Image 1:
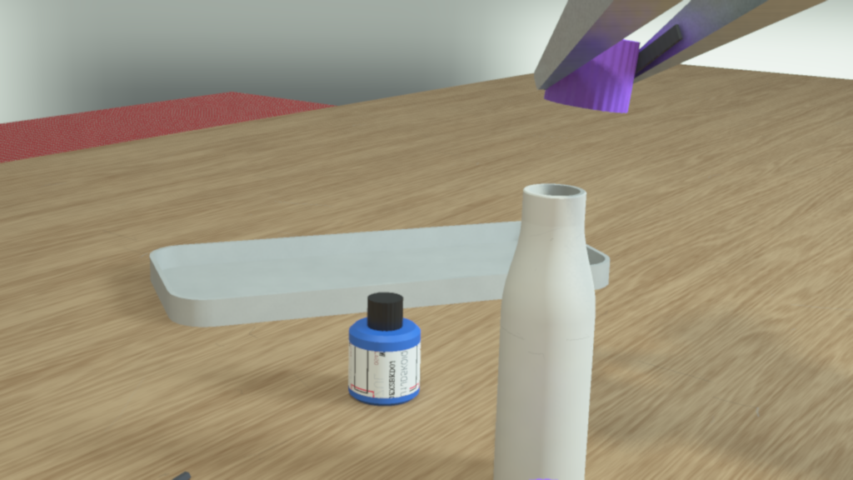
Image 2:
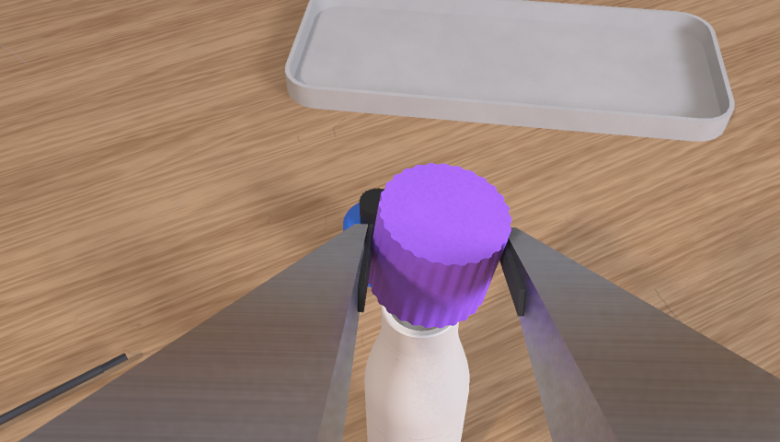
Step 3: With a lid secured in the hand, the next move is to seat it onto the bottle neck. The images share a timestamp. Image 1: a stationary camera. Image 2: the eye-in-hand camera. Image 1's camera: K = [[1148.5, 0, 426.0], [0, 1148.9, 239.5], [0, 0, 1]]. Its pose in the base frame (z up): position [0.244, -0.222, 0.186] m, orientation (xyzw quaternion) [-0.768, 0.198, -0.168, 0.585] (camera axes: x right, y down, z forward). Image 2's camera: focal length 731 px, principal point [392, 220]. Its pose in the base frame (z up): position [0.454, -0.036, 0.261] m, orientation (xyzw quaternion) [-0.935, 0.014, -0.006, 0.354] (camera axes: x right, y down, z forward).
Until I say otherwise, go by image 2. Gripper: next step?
Swing the lid's upper end 8 degrees left, pivoting on its leading end. Shift the lid 1.1 mm left and 13.8 mm away from the camera. Then push it straight on.
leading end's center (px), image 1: [585, 105]
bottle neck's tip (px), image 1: [554, 190]
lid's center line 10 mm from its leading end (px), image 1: [591, 73]
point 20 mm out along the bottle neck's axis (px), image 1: [558, 129]
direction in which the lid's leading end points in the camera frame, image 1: [-0.15, 0.97, 0.21]
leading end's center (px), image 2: [427, 276]
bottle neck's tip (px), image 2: [421, 303]
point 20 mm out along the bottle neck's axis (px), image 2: [423, 254]
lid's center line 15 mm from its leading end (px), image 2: [439, 232]
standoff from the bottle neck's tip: 29.8 mm
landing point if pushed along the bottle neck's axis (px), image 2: [422, 349]
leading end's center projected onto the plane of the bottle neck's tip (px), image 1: [579, 199]
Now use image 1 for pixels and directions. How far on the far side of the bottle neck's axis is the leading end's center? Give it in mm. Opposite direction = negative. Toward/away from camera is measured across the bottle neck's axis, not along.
-11.2
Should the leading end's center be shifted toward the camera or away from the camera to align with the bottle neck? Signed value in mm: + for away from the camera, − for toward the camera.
11.2
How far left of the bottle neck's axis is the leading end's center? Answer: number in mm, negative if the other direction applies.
-8.1
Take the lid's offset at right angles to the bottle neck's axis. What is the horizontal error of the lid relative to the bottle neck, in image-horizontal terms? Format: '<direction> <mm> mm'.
right 8.1 mm
